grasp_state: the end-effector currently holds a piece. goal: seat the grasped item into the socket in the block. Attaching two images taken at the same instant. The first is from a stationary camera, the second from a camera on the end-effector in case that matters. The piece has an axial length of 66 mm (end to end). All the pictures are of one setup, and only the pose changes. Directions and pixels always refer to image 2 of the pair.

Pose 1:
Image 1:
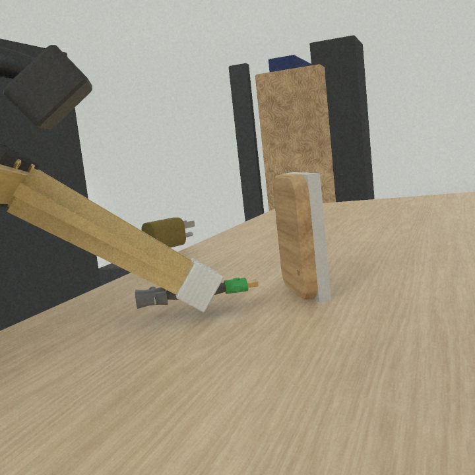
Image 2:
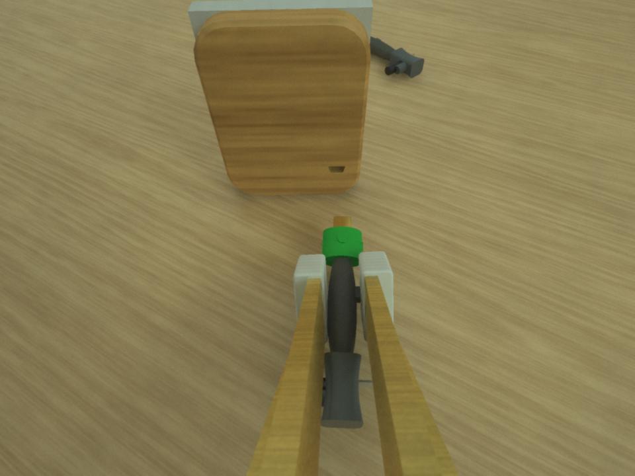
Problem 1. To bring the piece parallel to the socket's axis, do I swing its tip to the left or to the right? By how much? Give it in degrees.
2° left
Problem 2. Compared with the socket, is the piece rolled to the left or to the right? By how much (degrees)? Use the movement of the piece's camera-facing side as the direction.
1° right
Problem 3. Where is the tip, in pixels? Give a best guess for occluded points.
(342, 219)
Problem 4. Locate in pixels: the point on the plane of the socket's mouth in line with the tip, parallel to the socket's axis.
(340, 172)
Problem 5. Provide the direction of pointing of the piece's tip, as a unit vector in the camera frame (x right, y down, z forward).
[0.04, -0.80, 0.60]
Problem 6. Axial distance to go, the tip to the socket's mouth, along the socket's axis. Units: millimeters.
23.8 mm

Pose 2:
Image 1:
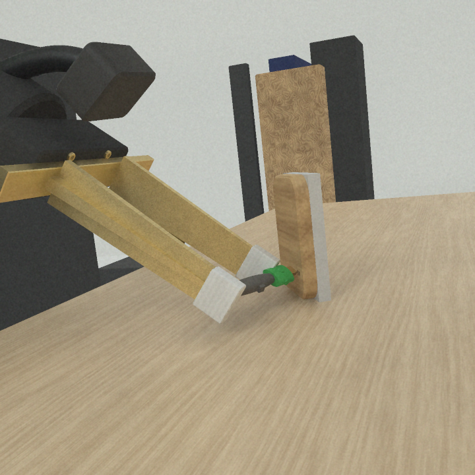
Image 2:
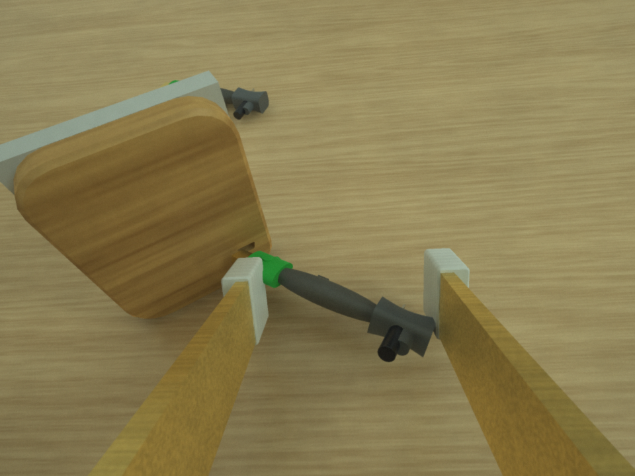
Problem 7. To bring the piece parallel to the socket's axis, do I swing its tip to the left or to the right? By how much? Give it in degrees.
32° right
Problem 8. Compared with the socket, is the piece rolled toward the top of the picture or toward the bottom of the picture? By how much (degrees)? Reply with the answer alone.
32° up
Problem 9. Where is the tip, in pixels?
(236, 255)
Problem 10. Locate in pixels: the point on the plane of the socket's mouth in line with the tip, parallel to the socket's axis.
(234, 252)
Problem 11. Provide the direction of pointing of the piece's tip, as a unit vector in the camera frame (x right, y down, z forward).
[-0.88, -0.33, 0.33]
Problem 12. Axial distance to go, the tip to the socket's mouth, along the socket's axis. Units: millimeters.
1.8 mm

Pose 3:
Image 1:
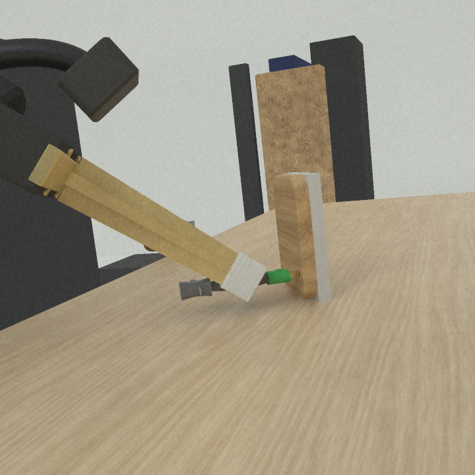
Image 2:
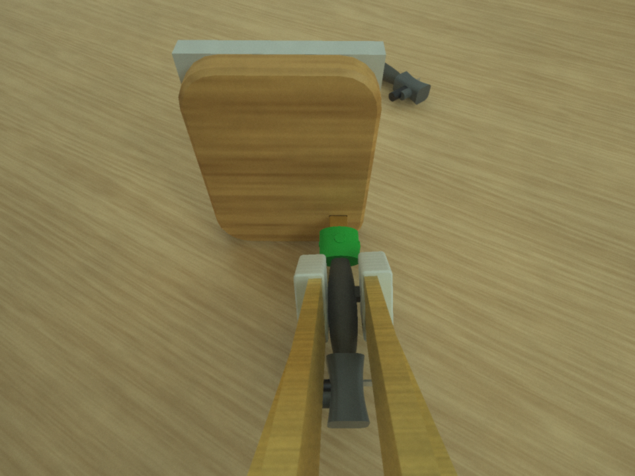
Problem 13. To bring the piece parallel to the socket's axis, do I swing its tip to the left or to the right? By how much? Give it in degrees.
0°
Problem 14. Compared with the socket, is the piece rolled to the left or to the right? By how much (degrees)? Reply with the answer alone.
0°
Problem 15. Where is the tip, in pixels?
(338, 218)
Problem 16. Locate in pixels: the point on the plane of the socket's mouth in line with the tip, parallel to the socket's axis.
(338, 218)
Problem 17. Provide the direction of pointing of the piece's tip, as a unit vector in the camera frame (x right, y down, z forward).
[-0.01, -0.80, 0.60]
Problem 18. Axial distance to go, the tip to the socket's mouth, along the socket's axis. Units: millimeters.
0.2 mm

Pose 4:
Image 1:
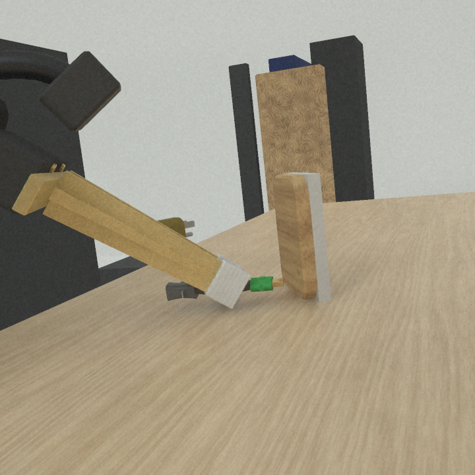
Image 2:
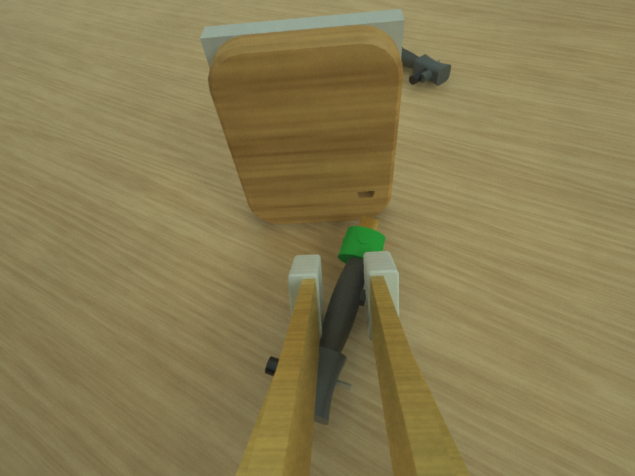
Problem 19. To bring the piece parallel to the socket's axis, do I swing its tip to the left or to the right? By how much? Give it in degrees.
18° left
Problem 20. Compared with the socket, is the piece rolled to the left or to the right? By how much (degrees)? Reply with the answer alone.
6° right
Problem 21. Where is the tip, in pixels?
(370, 220)
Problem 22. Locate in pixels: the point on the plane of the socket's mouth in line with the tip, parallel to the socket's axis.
(368, 201)
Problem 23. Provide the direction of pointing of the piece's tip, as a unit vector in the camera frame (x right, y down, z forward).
[0.31, -0.77, 0.55]
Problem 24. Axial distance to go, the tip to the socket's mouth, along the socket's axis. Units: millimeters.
9.2 mm

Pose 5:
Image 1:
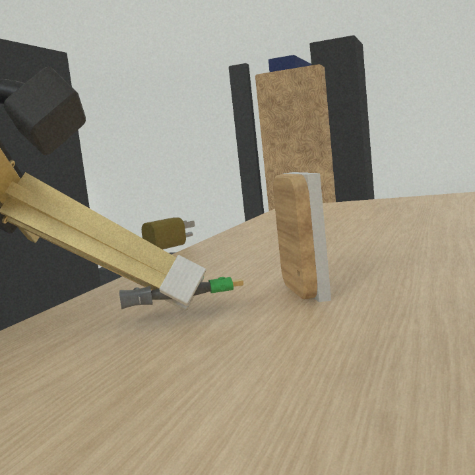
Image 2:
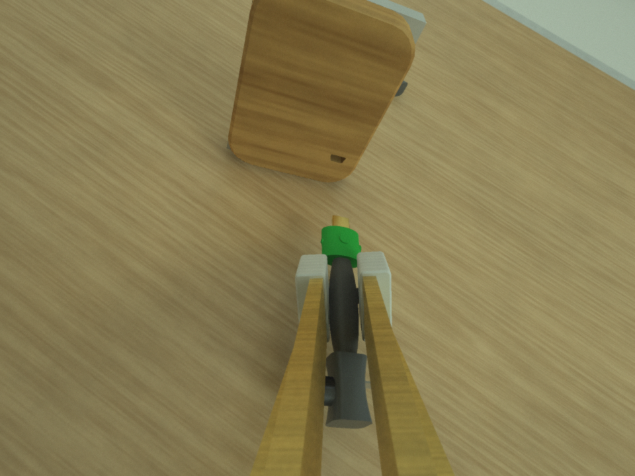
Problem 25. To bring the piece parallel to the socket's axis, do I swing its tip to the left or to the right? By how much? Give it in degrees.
0°
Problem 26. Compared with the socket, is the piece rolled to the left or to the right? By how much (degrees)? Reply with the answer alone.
0°
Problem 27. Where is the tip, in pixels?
(339, 219)
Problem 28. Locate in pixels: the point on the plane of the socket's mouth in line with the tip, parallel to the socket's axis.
(336, 159)
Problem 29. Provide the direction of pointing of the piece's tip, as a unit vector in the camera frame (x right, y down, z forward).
[0.00, -0.79, 0.61]
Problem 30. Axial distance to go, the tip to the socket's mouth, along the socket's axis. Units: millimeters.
31.8 mm
